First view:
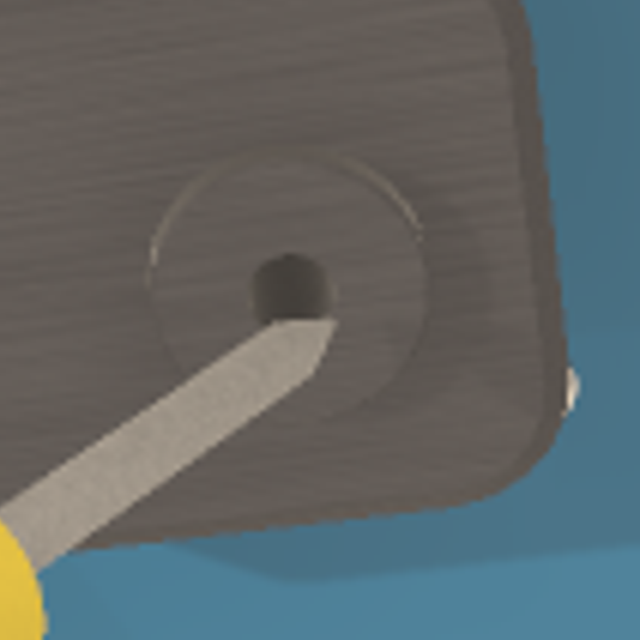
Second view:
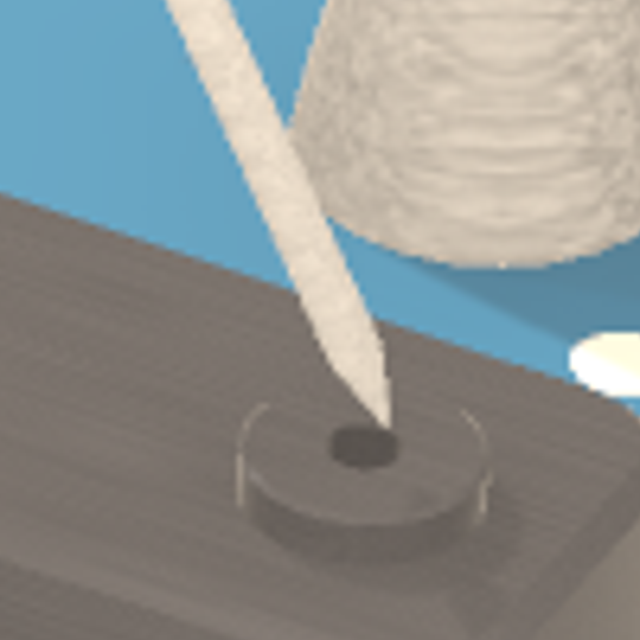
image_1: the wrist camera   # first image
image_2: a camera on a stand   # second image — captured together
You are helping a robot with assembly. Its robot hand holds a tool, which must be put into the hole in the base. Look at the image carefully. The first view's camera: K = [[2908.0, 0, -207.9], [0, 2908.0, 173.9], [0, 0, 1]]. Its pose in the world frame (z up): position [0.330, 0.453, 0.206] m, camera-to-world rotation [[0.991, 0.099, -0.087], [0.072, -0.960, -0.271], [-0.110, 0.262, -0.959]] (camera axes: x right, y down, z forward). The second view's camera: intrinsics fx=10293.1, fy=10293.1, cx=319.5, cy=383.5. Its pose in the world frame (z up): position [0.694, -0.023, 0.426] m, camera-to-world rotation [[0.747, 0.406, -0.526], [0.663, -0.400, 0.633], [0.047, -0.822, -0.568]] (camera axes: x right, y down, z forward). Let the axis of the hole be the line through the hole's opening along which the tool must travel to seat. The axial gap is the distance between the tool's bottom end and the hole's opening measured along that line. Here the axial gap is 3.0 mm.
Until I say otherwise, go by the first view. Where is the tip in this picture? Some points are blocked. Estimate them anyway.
(331, 322)

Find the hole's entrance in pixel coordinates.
(290, 295)

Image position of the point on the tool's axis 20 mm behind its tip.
(160, 441)

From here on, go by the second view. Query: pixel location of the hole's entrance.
(364, 446)

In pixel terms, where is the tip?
(388, 425)

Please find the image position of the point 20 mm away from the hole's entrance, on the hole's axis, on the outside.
(379, 191)

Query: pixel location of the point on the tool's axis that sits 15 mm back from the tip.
(297, 223)

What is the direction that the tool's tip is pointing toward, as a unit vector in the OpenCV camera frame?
[0.39, 0.87, 0.30]

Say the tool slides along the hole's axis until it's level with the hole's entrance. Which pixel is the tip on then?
(385, 463)

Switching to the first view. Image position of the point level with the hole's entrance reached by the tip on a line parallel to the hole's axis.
(328, 306)

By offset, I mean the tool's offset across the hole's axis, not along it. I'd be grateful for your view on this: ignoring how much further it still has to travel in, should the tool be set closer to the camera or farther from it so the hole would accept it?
closer

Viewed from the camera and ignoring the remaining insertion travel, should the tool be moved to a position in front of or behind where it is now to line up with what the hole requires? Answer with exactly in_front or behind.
in_front

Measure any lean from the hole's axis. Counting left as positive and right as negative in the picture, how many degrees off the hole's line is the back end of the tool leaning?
30°

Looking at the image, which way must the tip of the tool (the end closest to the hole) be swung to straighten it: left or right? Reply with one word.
left

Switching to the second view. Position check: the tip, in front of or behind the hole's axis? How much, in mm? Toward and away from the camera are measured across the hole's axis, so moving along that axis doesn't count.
1.7 mm in front

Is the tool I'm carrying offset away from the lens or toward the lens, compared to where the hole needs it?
It's offset toward the lens.

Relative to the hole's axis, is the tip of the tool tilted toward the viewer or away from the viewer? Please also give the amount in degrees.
15° toward

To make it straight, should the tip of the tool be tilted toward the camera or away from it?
The tip should be tilted 15° away from the camera.
